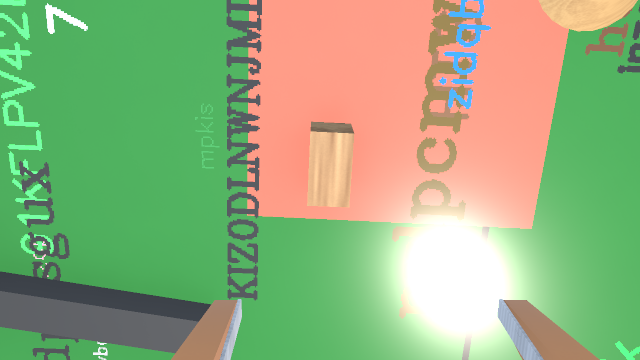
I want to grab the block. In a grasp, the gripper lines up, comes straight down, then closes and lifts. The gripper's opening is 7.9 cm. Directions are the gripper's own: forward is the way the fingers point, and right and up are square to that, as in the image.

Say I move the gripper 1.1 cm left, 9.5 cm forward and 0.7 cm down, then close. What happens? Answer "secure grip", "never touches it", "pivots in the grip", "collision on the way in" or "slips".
never touches it

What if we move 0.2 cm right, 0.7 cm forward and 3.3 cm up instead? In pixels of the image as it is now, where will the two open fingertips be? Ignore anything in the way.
(245, 198) and (507, 198)
